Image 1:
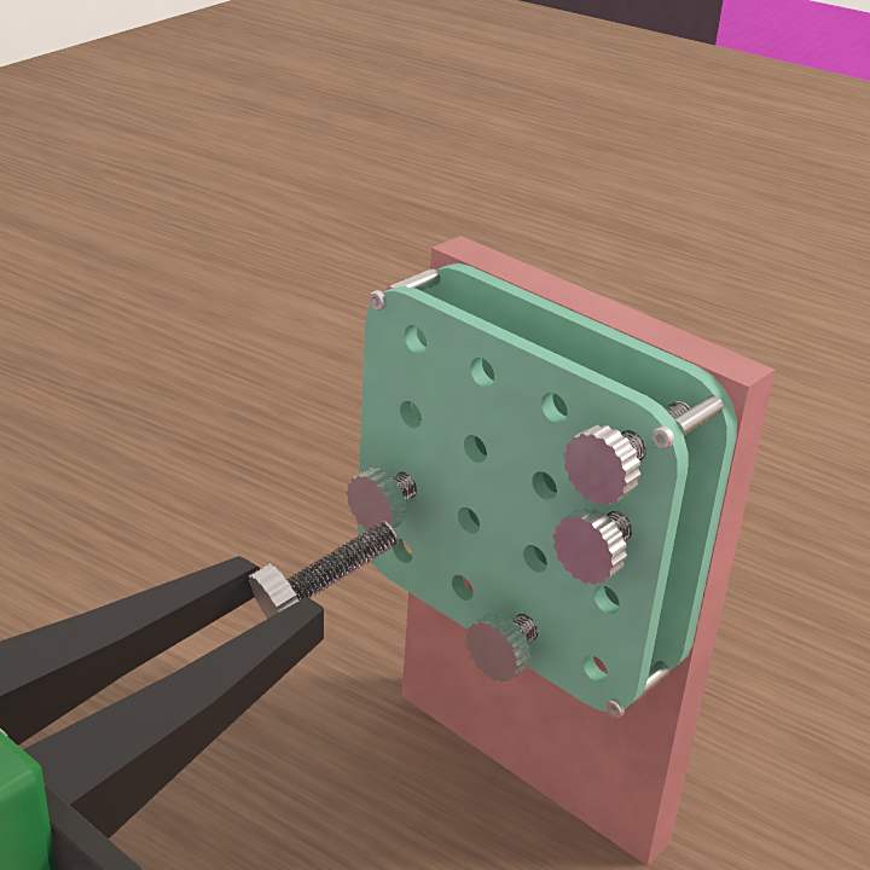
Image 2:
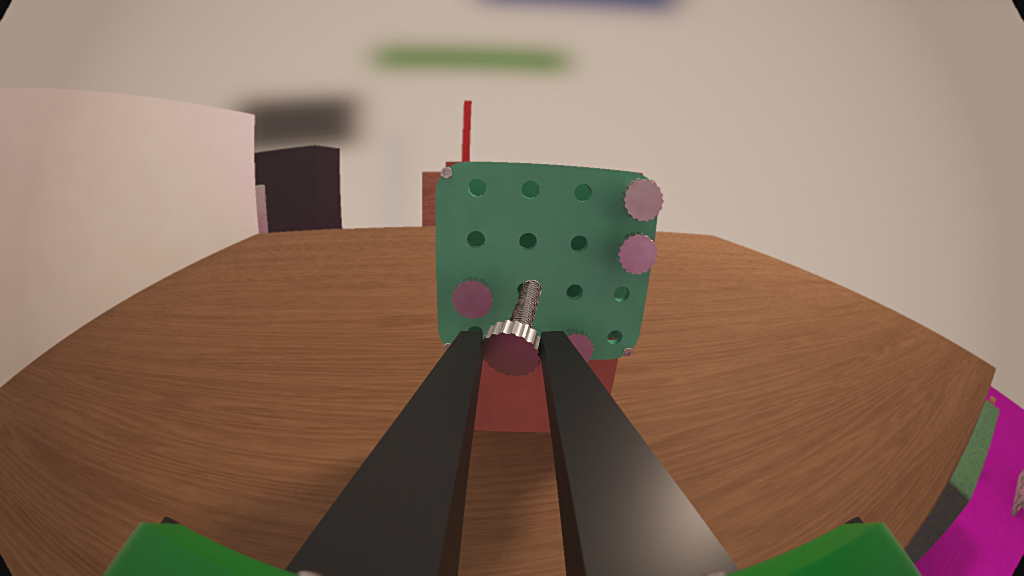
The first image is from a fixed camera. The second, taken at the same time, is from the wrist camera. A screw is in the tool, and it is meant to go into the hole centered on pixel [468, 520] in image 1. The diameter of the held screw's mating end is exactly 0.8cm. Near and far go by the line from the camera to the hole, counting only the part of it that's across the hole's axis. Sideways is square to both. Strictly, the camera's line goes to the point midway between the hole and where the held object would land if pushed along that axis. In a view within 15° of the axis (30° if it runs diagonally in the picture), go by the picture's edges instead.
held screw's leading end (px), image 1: [390, 532]
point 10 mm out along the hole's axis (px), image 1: [445, 534]
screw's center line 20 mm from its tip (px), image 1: [329, 570]
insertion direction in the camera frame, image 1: [0.67, -0.36, 0.65]
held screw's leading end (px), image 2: [532, 287]
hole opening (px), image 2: [525, 290]
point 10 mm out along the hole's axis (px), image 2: [526, 297]
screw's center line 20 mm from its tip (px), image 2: [522, 318]
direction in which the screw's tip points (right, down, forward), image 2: [0.22, -0.55, 0.81]
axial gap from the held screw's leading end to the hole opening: 34.7 mm
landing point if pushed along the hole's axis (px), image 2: [528, 264]
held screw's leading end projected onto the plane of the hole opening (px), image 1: [474, 483]
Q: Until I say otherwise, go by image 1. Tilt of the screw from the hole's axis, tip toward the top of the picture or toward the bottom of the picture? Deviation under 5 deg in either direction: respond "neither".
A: neither
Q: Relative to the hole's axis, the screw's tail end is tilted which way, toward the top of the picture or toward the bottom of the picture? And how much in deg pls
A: 1 deg down
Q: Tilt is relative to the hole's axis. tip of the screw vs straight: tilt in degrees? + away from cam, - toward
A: -20°
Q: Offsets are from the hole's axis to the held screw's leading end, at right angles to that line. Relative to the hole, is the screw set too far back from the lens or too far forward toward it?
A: Too far forward toward the lens, 10.7 mm.
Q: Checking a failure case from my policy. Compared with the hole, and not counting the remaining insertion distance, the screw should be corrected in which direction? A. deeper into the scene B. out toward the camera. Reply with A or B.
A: A
